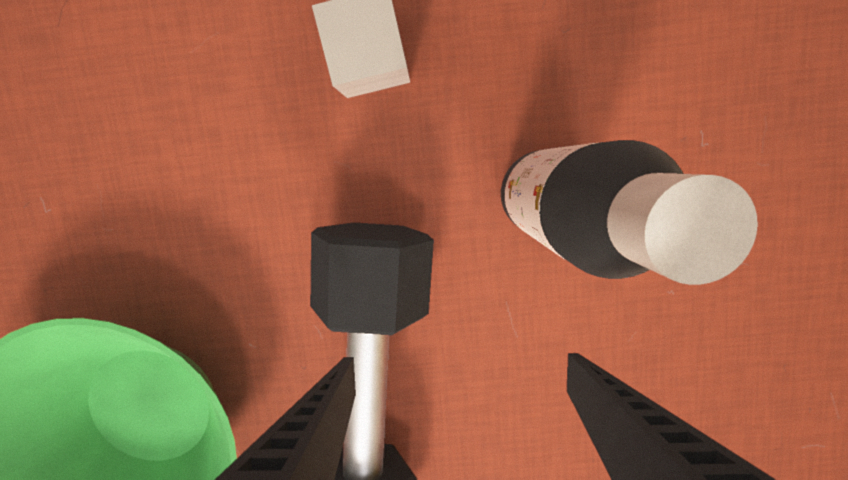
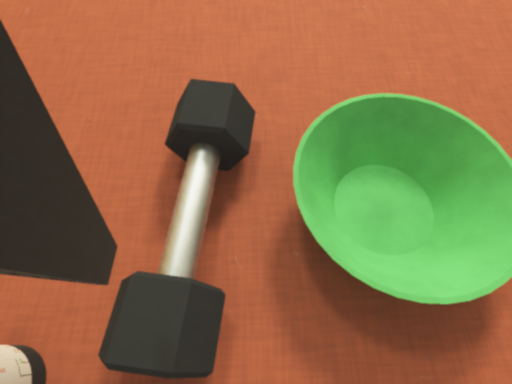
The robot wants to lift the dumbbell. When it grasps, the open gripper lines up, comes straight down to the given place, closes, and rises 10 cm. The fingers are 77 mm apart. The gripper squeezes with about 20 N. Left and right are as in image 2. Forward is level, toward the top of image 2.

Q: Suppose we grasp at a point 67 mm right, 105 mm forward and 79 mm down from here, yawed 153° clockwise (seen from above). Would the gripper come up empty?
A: Yes
